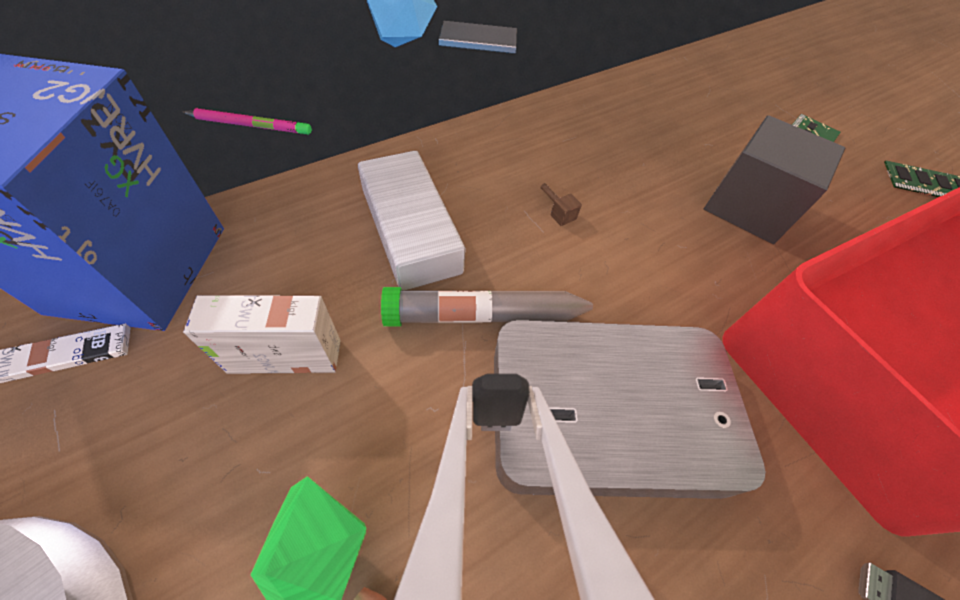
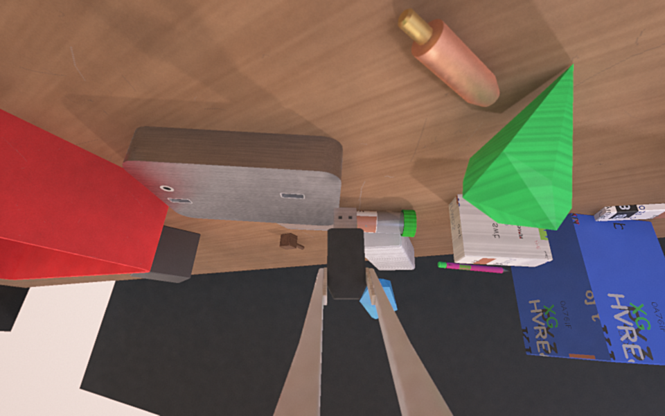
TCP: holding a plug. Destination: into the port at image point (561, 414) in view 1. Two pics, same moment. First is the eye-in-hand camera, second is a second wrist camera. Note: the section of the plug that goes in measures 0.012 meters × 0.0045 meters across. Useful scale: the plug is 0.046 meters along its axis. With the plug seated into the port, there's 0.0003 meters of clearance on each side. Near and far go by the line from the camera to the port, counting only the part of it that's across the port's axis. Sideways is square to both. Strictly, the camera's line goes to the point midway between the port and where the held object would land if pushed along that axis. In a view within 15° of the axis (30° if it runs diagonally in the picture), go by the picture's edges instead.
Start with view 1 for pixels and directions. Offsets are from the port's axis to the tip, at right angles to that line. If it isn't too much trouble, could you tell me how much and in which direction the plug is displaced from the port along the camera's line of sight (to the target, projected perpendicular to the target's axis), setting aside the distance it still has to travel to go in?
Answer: 22.4 mm toward the camera
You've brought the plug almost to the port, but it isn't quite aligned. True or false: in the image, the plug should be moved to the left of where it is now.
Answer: False
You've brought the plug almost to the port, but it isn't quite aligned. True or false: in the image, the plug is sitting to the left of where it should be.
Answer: True
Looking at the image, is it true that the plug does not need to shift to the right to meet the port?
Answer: No
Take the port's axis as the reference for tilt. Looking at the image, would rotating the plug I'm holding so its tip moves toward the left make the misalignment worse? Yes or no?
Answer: No
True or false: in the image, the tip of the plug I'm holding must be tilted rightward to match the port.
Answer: False
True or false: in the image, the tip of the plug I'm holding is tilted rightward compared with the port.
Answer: True
